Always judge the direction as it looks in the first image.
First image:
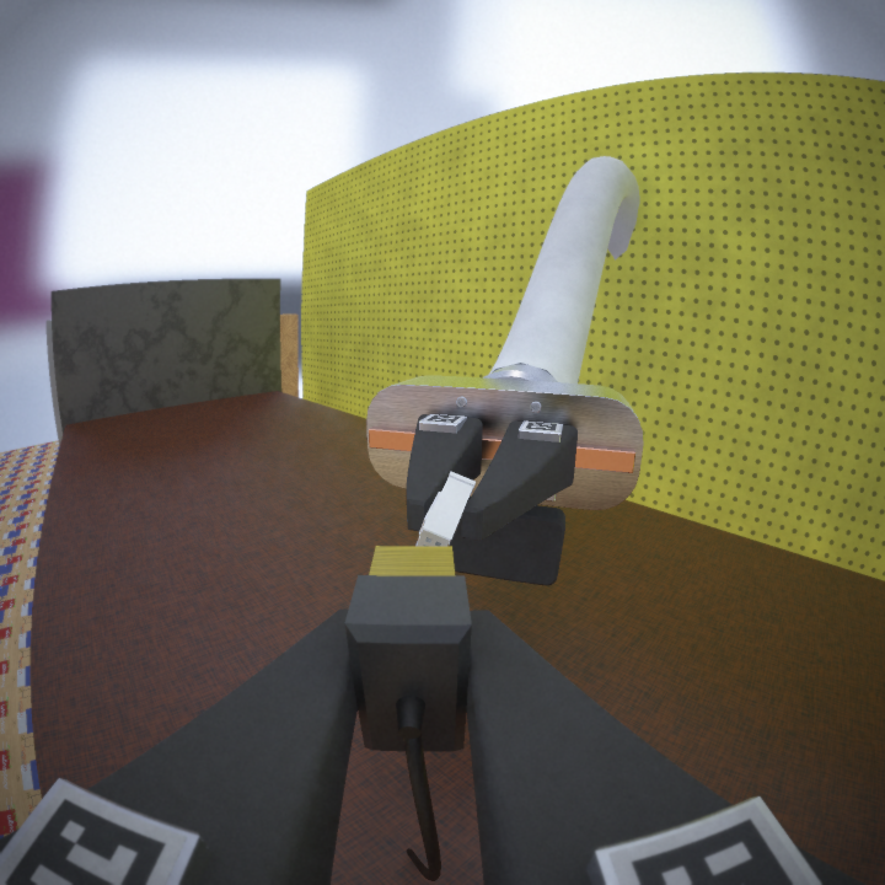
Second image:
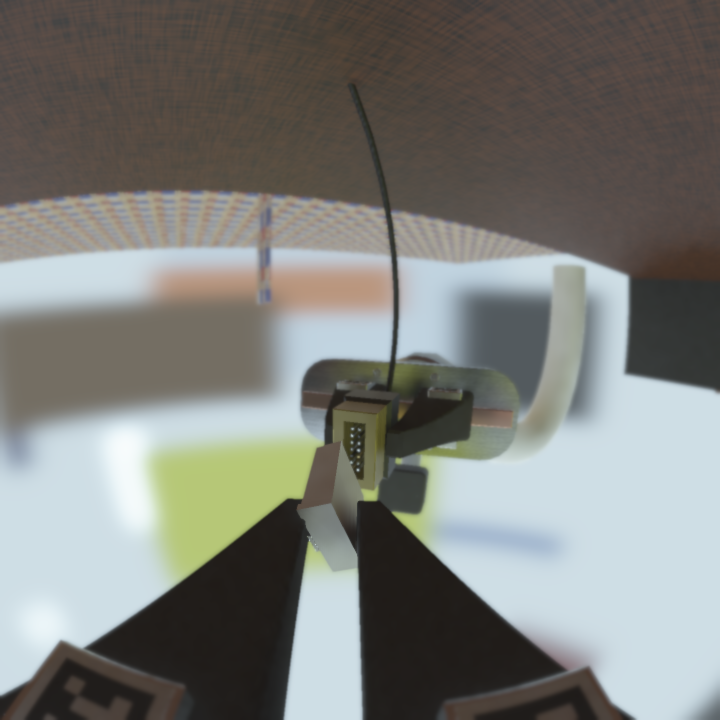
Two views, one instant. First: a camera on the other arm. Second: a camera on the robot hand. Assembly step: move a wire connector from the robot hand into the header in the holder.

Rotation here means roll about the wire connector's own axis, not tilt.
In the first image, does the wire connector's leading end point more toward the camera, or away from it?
toward
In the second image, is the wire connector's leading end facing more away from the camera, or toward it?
away
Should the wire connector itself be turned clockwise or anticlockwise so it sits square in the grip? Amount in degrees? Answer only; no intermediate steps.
anticlockwise, 20°
